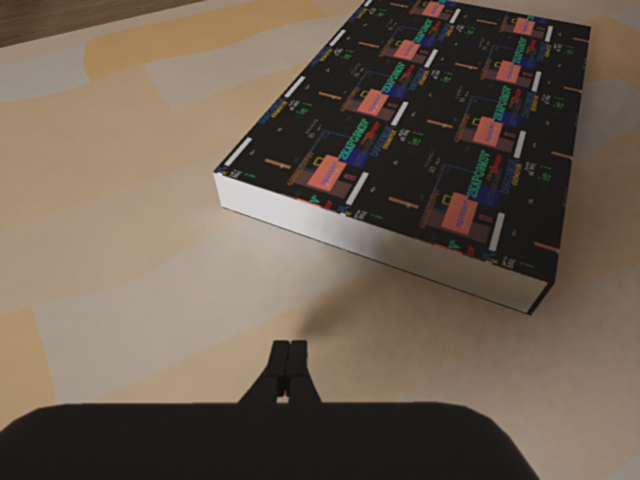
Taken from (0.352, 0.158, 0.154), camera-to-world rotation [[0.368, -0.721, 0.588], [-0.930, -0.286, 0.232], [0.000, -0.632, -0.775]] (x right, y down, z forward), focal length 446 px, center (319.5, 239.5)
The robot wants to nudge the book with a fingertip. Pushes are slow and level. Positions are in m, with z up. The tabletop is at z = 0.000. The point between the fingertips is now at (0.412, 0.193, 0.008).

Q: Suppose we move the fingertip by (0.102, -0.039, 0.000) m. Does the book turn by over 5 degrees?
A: Yes

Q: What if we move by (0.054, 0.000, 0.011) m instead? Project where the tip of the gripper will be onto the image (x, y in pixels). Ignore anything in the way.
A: (343, 221)

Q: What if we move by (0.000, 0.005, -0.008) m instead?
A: (279, 354)

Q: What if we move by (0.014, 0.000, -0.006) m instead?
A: (306, 324)
